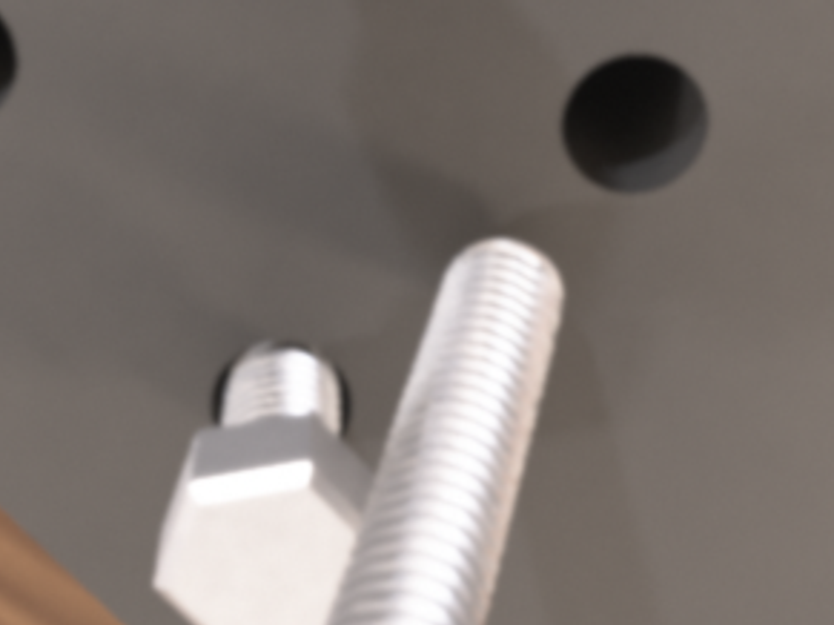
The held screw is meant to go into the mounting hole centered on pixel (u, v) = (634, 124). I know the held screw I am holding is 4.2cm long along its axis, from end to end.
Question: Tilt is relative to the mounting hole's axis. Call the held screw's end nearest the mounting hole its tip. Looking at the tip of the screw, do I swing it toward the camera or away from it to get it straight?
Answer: Away

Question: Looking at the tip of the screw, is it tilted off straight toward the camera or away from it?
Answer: Toward

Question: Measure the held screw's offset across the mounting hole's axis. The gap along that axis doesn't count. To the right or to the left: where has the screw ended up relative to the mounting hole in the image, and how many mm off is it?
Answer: To the left, 8.6 mm

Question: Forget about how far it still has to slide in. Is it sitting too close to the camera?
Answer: No

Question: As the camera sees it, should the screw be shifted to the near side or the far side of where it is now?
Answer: the near side

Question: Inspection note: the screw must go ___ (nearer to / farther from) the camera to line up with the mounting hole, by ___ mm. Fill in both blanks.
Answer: Nearer to, 5.4 mm

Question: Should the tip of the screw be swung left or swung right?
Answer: It should be swung left.

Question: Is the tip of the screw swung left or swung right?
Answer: It's swung right.
